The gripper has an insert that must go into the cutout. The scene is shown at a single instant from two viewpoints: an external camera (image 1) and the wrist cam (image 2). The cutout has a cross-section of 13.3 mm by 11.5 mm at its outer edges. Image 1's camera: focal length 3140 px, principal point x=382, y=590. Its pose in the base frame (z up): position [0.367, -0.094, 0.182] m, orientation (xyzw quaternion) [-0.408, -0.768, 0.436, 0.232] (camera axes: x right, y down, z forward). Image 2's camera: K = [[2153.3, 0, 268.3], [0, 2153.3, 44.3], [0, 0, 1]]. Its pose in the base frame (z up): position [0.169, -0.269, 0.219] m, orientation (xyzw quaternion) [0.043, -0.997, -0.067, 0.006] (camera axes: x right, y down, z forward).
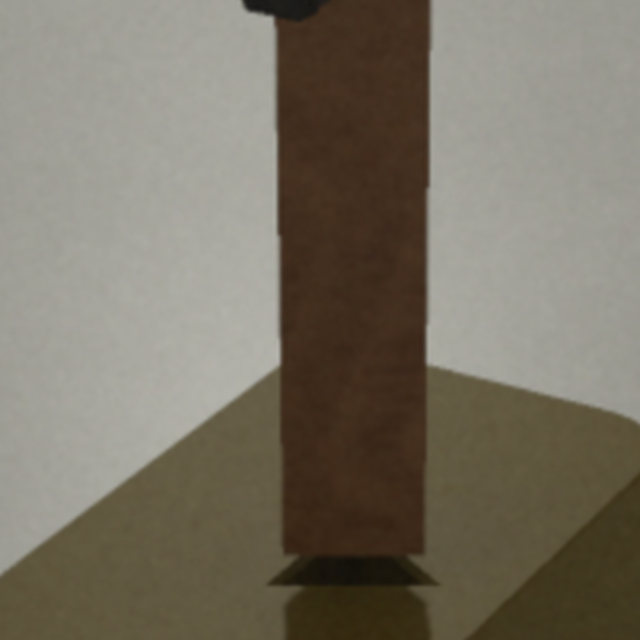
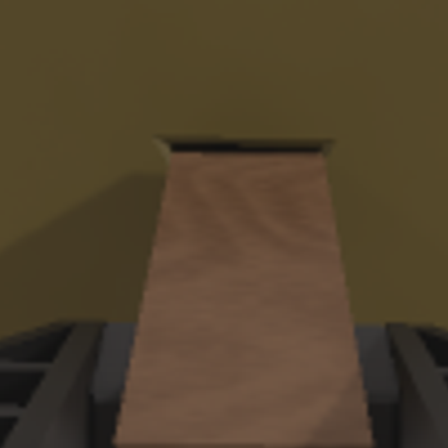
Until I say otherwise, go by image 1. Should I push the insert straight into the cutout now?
Yes. It's lined up and straight, so push it straight in.
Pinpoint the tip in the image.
x=353, y=534
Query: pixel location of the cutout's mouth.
x=352, y=559
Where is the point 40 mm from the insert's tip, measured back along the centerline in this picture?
x=353, y=117
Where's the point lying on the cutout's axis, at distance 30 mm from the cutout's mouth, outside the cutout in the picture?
x=350, y=255
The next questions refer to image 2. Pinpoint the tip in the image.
x=247, y=196
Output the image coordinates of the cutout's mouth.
x=244, y=190
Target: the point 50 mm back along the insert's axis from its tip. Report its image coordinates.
x=244, y=367
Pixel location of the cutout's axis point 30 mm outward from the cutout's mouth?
x=243, y=275
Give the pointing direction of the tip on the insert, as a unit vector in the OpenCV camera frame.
[-0.01, -0.14, 0.99]
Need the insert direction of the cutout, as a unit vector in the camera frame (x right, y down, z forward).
[-0.01, -0.13, 0.99]
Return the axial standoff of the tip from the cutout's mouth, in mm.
2.5 mm
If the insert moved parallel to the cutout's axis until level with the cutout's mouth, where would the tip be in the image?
x=247, y=190
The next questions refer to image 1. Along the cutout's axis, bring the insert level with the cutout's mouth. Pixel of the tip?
x=354, y=558
